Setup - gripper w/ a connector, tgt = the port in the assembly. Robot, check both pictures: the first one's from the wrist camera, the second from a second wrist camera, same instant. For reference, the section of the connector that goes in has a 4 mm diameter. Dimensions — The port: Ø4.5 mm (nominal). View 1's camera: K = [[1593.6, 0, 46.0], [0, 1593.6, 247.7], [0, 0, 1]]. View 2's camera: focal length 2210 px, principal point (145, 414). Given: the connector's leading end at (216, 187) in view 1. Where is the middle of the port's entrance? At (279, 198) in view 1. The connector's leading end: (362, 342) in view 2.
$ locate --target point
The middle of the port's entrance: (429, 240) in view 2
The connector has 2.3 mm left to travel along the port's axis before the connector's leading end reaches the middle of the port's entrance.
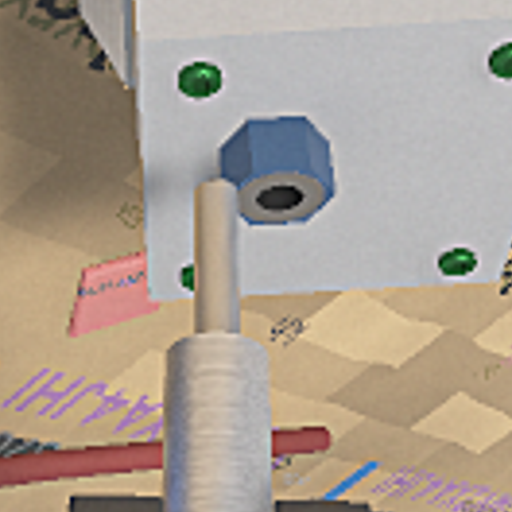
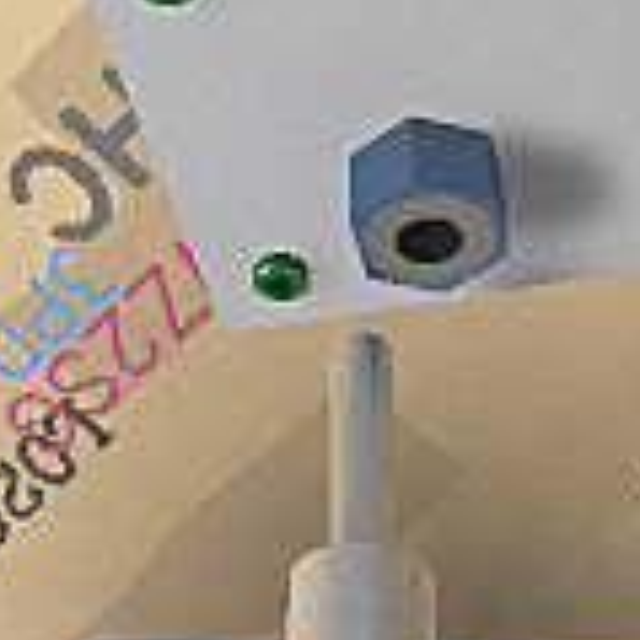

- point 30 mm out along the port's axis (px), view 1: (314, 490)
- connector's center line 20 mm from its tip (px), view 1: (216, 379)
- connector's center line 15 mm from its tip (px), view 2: (361, 537)
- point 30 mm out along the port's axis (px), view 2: (444, 635)
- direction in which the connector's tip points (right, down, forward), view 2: [0.06, -0.83, 0.55]
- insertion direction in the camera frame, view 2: [0.05, -0.79, 0.62]
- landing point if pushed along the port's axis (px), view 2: (362, 316)
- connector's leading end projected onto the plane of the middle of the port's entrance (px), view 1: (214, 167)

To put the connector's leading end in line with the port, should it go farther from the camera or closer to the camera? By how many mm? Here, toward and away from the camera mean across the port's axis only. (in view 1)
6.3 mm farther

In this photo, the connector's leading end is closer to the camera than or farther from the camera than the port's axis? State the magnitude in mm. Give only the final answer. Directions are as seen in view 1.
6.3 mm closer

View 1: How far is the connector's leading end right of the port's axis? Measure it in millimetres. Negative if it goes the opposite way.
-5.7

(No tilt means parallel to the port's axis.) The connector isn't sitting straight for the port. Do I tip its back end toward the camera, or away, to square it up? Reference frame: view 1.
Away

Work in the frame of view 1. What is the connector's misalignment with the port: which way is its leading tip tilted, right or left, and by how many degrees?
Right, 4.2 degrees

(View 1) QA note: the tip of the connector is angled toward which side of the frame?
Right
